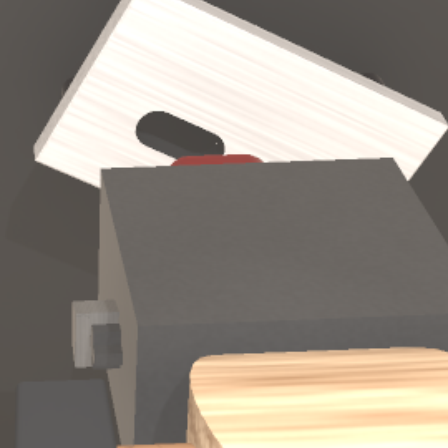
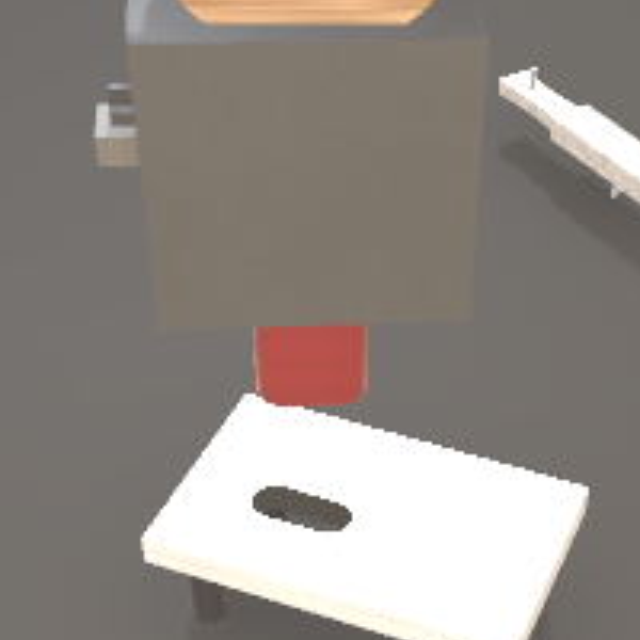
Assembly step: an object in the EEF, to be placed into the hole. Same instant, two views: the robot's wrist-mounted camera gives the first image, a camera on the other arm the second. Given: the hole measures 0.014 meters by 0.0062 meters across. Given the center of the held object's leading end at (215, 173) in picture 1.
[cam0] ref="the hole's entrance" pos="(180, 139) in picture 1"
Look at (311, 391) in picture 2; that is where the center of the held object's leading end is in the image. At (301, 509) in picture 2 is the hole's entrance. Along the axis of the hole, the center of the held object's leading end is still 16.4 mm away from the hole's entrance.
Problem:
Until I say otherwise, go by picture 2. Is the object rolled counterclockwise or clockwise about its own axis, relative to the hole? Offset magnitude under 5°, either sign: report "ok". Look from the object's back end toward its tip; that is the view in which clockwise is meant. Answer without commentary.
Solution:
Counterclockwise
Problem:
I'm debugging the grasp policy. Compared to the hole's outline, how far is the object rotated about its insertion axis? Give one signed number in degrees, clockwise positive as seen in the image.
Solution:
-27.8°
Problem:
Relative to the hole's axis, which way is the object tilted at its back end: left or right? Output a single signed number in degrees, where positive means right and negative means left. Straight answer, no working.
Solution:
1.2
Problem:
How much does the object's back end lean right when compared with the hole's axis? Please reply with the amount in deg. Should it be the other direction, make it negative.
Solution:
1.2
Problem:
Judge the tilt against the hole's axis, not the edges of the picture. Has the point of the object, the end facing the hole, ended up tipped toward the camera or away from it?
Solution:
Toward the camera
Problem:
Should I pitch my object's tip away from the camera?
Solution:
Yes.
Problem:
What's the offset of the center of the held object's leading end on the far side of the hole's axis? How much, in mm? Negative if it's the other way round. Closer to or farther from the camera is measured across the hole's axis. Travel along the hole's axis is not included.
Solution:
4.2
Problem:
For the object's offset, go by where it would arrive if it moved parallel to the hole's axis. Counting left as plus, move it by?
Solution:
2.1 mm
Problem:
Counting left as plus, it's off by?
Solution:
-2.1 mm
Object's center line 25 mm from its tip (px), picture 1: (254, 275)
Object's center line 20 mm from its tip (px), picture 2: (308, 253)
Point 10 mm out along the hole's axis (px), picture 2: (298, 452)
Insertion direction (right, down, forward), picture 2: [-0.04, 0.65, 0.76]
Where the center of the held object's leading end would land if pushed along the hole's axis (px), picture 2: (316, 486)
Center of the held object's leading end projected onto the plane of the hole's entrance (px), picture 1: (197, 114)
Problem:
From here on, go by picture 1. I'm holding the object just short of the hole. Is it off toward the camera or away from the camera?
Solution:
It's off toward the camera.
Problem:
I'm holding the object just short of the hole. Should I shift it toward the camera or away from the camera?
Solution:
I should shift it away from the camera.
